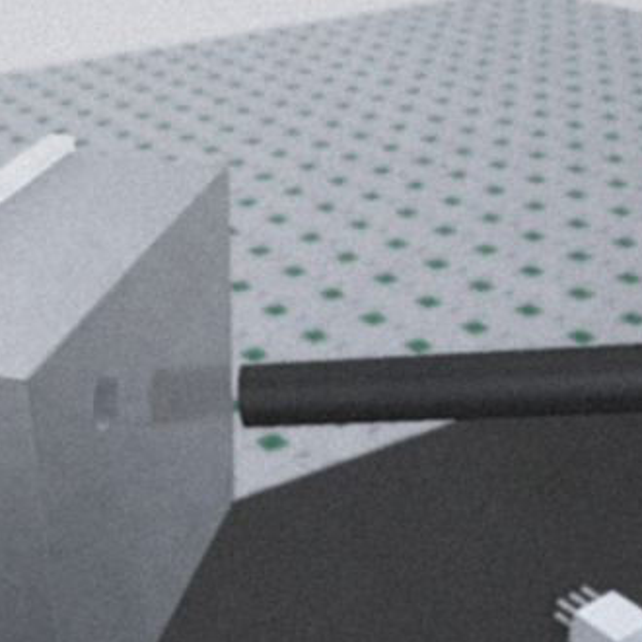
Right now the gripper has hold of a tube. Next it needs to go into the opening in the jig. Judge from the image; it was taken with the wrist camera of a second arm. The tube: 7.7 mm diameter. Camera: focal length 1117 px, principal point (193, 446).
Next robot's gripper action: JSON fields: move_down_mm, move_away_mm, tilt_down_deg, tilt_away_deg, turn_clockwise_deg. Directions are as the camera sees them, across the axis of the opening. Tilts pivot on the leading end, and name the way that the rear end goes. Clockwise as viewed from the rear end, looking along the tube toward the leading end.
{"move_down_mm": 2.7, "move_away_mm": 3.4, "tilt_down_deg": 10, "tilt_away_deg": -3, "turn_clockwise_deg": 0}

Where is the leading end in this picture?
(243, 396)

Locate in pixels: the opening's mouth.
(106, 399)

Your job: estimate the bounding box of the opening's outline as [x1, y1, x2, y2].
[93, 367, 118, 430]

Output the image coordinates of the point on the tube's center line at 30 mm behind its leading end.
(505, 384)

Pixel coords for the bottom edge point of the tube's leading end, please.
(244, 428)

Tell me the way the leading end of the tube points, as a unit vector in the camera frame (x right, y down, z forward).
[-0.97, 0.03, 0.24]

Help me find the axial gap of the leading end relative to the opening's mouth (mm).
18.7 mm

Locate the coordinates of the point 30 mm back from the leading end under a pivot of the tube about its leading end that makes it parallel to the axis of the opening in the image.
(503, 432)

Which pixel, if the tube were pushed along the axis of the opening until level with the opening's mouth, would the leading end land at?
(98, 376)

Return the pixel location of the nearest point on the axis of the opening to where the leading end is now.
(247, 419)
